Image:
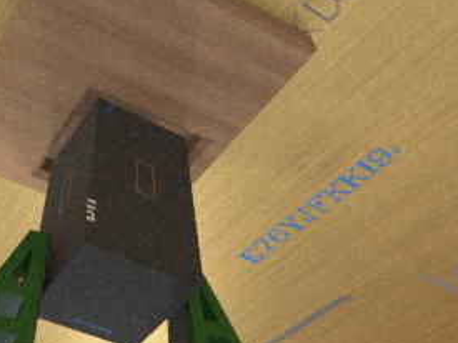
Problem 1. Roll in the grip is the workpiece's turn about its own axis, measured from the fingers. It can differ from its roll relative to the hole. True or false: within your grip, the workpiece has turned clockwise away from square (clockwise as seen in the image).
True

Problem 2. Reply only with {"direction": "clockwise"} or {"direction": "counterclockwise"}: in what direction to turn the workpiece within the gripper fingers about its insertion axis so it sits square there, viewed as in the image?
{"direction": "counterclockwise"}

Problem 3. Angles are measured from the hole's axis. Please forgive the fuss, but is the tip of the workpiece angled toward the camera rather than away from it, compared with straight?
No

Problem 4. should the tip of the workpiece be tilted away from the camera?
no

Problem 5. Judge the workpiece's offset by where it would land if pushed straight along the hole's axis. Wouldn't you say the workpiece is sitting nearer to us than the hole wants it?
Yes

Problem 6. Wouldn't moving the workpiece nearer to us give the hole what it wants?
No
